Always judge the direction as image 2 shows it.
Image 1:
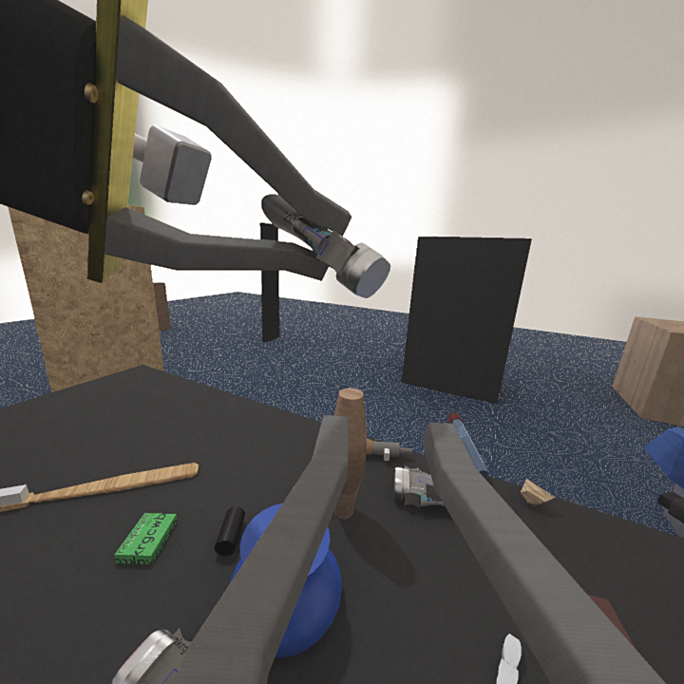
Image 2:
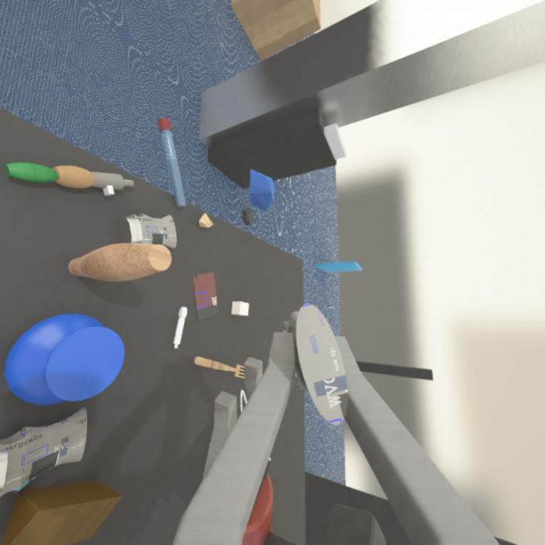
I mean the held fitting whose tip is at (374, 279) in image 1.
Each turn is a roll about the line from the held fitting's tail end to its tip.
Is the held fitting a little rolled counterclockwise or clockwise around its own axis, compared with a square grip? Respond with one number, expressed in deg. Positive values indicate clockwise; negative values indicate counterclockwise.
-16
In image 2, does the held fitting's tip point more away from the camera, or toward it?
away
